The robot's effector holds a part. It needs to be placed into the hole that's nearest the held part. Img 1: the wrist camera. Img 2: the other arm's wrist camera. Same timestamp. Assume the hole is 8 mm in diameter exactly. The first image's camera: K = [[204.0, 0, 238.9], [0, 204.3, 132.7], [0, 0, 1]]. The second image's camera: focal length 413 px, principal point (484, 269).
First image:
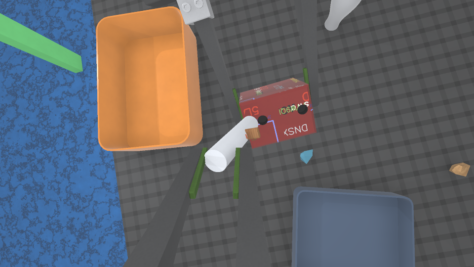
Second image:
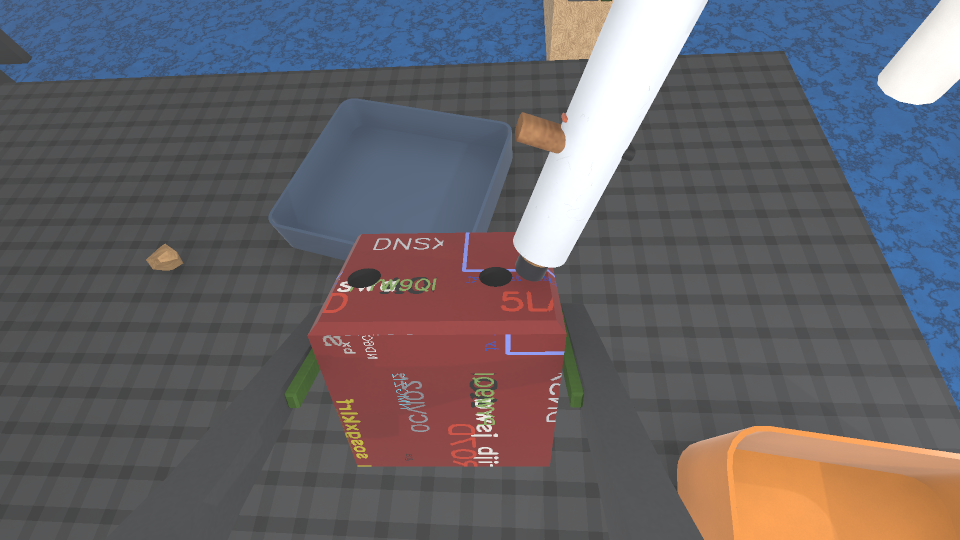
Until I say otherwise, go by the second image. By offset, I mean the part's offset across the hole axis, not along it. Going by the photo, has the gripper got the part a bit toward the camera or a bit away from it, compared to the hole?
A bit toward the camera, 2.1 mm.
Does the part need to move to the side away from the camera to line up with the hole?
Yes
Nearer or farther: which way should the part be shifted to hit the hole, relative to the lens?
Farther
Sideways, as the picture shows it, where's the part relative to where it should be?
Too far right
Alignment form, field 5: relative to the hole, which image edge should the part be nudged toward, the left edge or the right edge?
Left edge
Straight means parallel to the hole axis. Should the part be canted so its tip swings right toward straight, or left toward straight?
Right
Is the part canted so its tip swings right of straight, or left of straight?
Left
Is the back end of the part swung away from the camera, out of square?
No
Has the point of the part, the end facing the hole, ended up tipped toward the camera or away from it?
Away from it
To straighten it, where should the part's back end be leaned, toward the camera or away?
It should be leaned away from the camera.
